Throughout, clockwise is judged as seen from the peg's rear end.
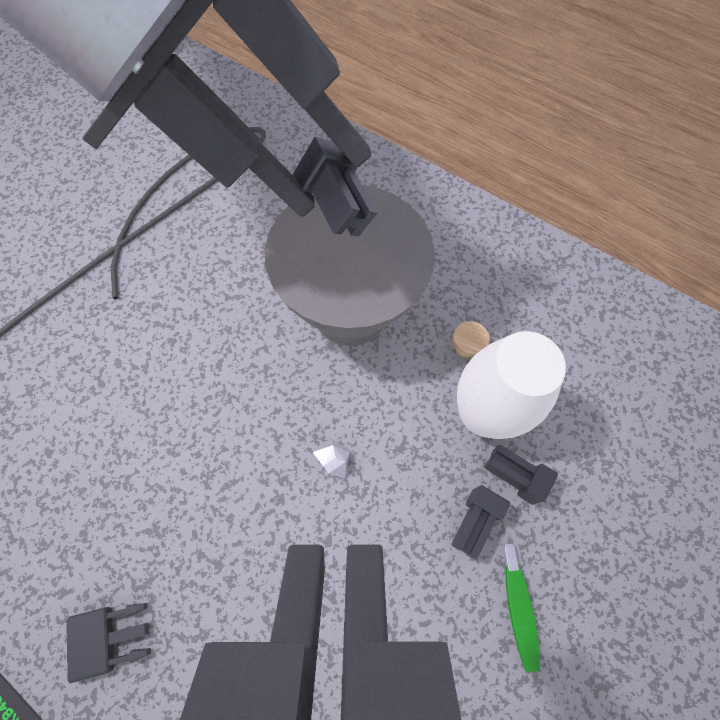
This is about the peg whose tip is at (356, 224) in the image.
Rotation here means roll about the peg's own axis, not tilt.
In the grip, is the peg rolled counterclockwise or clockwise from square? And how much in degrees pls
20° clockwise

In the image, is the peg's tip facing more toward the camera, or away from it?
Toward
